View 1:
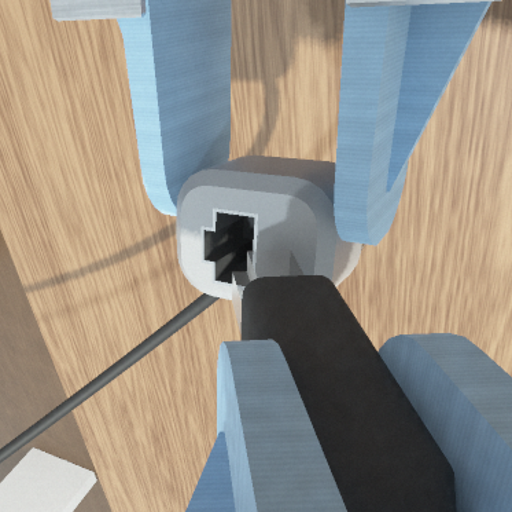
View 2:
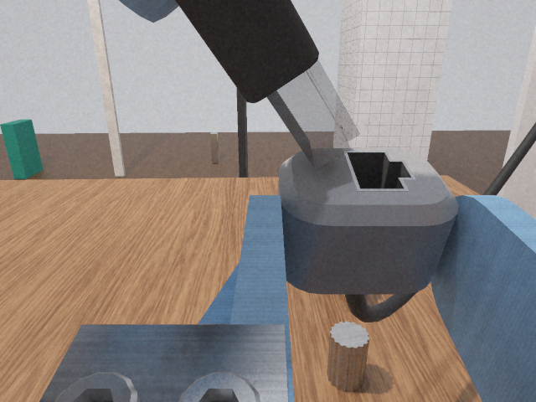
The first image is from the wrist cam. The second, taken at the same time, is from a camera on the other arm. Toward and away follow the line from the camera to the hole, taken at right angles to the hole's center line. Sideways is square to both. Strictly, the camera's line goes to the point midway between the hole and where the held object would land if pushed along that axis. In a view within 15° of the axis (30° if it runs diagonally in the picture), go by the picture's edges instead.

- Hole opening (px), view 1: (233, 250)
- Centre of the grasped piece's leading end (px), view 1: (266, 284)
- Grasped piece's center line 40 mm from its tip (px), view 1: (334, 451)
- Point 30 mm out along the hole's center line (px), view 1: (125, 314)
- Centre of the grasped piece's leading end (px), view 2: (329, 145)
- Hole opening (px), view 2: (373, 169)
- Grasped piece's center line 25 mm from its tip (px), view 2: (245, 11)
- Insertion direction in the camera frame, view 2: [0.00, 0.81, 0.59]
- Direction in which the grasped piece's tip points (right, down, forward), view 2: [0.56, 0.70, 0.45]
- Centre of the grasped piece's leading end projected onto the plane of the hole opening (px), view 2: (327, 158)
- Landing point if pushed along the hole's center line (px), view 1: (273, 279)

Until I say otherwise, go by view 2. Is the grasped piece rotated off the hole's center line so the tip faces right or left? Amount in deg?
Right, 33°

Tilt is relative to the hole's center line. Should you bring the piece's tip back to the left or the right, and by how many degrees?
The left, 33°

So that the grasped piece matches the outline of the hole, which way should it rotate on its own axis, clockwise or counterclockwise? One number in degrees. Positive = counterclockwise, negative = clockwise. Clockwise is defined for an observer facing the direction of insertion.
0

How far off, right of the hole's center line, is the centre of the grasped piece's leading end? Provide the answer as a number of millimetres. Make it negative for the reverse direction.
-7.9

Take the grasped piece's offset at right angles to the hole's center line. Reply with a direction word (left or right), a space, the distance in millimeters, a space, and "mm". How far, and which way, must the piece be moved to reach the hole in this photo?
right 7.9 mm

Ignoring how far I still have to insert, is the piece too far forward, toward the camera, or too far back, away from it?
It's too far back.
